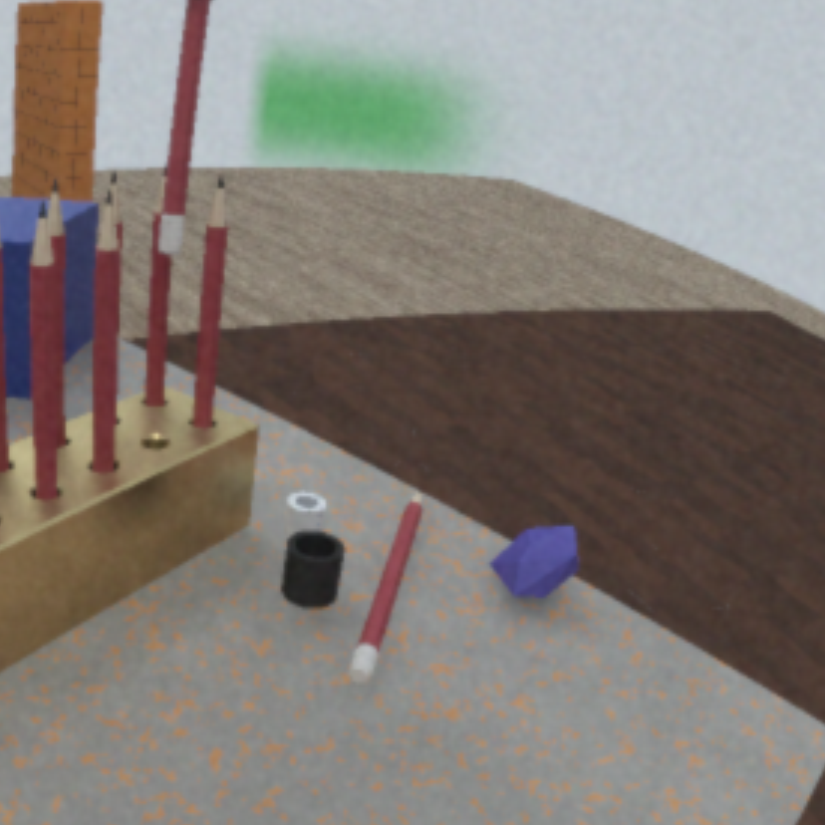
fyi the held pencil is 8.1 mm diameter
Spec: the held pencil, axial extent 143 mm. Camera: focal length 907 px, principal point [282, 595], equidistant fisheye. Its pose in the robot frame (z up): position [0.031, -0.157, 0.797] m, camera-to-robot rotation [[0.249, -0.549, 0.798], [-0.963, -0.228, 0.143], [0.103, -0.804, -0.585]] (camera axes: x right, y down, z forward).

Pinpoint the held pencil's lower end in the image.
[169, 254]
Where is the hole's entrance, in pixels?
[155, 442]
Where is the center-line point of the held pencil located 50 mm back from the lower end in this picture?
[184, 115]
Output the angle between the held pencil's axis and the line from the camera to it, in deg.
84 deg
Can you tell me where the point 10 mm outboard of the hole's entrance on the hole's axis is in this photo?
[156, 418]
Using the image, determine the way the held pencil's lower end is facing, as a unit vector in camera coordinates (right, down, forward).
[-0.12, 0.89, 0.44]
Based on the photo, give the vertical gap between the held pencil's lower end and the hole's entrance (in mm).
71.9 mm
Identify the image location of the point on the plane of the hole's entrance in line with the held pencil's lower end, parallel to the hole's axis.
[159, 434]
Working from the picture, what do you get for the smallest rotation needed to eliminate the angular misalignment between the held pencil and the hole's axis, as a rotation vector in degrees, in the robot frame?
[1, -9, 0]
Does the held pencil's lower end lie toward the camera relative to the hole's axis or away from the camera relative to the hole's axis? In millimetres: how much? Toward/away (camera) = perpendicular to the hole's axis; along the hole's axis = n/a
Hard to tell from this view: somewhere between 5.0 mm away and 16.0 mm away. I'd look again from closer, or from another side.
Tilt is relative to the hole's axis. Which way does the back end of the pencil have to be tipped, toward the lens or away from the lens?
Toward the lens
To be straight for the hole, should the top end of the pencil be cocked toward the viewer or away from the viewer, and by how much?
Toward the viewer, 9°
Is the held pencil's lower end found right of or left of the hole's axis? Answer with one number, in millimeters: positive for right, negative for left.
1.6
